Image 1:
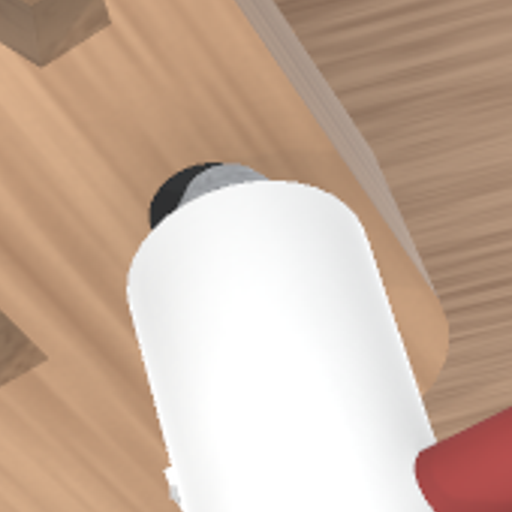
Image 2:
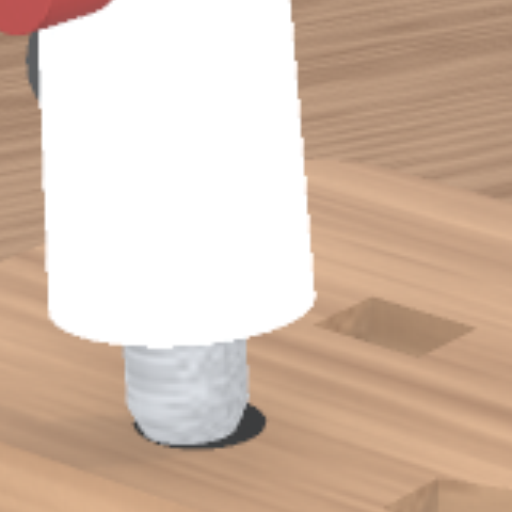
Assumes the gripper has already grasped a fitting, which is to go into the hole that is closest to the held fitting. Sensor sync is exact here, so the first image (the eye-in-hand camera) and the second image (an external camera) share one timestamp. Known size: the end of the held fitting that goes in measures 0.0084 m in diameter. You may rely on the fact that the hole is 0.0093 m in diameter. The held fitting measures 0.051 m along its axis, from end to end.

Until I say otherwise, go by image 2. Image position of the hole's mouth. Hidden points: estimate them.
(199, 422)
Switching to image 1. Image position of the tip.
(224, 195)
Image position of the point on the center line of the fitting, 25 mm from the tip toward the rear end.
(296, 437)
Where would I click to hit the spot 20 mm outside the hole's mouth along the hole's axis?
(255, 382)
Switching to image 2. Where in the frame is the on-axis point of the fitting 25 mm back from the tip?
(168, 80)
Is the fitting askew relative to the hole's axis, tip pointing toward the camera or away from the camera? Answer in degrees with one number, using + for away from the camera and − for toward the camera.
-4
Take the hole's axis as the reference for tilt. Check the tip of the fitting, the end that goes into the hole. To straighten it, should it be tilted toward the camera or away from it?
Away from it
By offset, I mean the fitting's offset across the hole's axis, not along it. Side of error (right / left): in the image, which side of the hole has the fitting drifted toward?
Left
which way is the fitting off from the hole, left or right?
left
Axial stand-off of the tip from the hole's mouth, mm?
0 mm
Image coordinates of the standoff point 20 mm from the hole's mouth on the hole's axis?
(196, 153)
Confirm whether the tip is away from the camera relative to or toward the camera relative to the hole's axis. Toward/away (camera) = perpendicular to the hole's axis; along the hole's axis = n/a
toward
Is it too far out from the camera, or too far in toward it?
Too far in toward the camera, 2 mm.
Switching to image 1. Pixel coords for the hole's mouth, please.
(206, 211)
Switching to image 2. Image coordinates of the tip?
(189, 428)
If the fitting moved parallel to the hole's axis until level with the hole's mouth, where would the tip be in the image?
(189, 434)
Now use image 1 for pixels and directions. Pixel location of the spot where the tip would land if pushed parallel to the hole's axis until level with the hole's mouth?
(223, 192)
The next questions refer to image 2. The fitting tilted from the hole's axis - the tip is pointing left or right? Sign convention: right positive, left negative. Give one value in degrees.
3
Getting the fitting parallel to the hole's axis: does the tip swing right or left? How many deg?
left, 3 degrees
